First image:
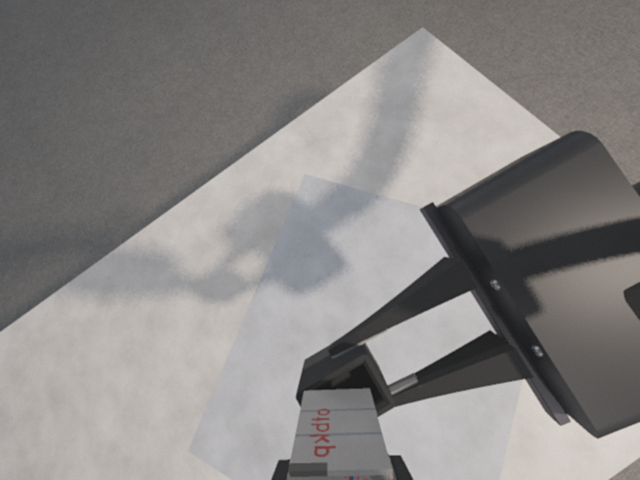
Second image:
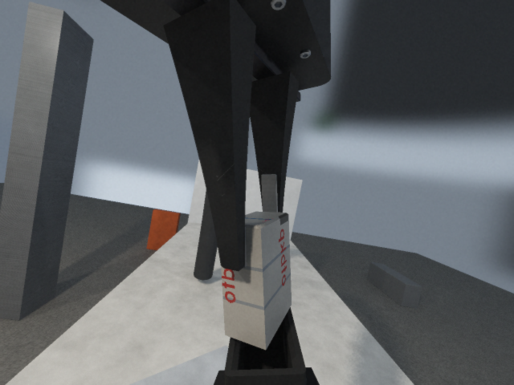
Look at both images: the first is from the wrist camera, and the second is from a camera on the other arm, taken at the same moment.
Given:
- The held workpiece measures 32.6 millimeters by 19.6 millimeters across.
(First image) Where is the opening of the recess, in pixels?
(345, 400)
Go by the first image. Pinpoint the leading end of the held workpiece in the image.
(337, 408)
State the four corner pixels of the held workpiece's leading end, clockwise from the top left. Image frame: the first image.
(306, 391), (367, 389), (370, 426), (308, 428)
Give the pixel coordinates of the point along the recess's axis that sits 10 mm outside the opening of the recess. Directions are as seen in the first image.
(346, 412)
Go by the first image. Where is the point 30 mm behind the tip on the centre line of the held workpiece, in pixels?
(339, 455)
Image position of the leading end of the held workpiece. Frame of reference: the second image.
(261, 320)
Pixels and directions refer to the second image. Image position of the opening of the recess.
(263, 331)
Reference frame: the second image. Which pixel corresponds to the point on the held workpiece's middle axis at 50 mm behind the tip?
(257, 217)
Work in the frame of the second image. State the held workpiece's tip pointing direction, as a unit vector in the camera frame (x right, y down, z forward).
[0.04, 1.00, 0.06]
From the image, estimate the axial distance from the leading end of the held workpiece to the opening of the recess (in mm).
2.0 mm
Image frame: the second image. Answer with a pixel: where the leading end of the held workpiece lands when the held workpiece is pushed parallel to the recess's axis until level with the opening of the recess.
(261, 324)
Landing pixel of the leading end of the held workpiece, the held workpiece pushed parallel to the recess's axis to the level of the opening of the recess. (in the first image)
(337, 406)
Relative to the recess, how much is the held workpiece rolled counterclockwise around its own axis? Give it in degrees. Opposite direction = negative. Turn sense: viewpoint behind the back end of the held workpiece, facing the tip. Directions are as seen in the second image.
-27
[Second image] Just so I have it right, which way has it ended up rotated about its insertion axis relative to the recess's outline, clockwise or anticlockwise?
Clockwise
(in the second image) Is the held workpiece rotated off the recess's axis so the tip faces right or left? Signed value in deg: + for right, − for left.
0
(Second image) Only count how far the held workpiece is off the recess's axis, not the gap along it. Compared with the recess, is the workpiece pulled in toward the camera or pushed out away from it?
Pushed out
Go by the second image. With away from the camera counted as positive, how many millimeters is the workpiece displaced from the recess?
4.7 mm
